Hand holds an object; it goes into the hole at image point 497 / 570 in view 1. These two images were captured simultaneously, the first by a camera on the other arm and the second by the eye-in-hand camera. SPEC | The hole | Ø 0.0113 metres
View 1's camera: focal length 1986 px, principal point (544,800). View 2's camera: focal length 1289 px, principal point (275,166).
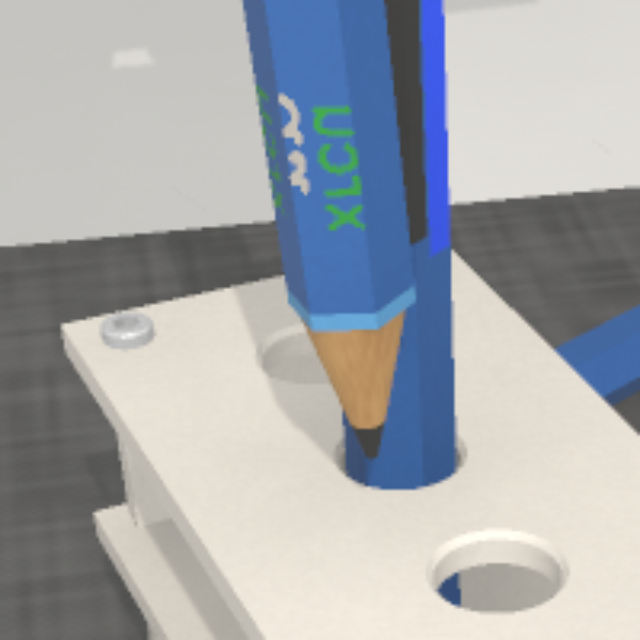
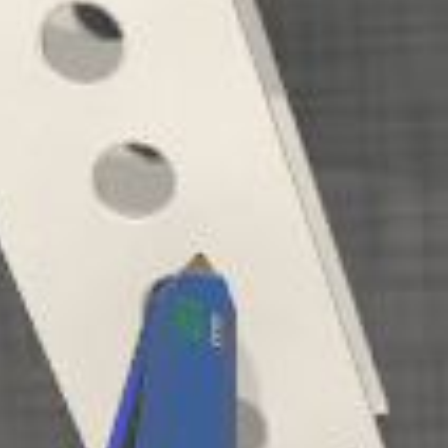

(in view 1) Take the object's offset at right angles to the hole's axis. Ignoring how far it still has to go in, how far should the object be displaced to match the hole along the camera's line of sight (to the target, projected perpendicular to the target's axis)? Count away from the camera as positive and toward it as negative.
-7 mm
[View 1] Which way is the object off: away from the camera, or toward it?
away
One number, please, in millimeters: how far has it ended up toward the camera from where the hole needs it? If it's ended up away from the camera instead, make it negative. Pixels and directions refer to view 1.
-7 mm
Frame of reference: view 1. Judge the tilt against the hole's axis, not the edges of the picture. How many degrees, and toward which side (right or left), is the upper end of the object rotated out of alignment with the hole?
3° to the left
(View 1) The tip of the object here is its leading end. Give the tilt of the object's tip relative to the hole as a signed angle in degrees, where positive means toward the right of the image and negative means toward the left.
+3°
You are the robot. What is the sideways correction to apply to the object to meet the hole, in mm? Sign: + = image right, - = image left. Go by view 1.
+11 mm
